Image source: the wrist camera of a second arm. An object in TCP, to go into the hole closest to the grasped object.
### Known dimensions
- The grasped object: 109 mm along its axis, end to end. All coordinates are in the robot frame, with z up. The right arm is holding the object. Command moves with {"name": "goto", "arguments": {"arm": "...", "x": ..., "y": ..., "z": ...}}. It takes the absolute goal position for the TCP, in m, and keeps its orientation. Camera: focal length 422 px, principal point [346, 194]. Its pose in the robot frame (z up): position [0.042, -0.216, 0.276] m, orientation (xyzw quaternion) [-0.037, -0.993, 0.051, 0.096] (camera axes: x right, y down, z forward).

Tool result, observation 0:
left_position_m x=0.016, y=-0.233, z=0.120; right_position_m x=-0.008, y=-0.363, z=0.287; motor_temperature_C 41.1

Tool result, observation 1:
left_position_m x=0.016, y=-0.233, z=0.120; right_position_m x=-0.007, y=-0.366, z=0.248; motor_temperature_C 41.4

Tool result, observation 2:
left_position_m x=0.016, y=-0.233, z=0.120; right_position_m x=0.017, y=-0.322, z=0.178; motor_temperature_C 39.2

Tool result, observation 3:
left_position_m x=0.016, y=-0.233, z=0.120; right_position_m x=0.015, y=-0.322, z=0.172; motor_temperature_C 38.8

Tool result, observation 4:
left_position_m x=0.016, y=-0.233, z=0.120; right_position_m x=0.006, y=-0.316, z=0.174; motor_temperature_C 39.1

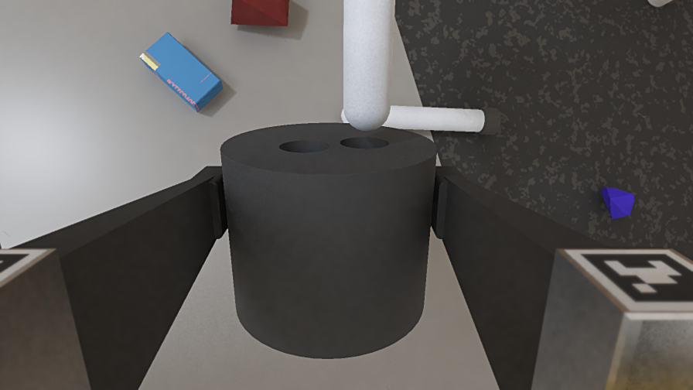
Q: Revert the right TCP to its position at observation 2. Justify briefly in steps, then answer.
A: Now at x=0.006, y=-0.316, z=0.174
Move by x=0.011, y=-0.006, z=0.004
x: 0.006 + 0.011 = 0.017
y: -0.316 - 0.006 = -0.322
z: 0.174 + 0.004 = 0.178
So: {"name": "goto", "arguments": {"arm": "right", "x": 0.017, "y": -0.322, "z": 0.178}}
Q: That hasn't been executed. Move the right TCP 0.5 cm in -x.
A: {"name": "goto", "arguments": {"arm": "right", "x": 0.001, "y": -0.316, "z": 0.174}}
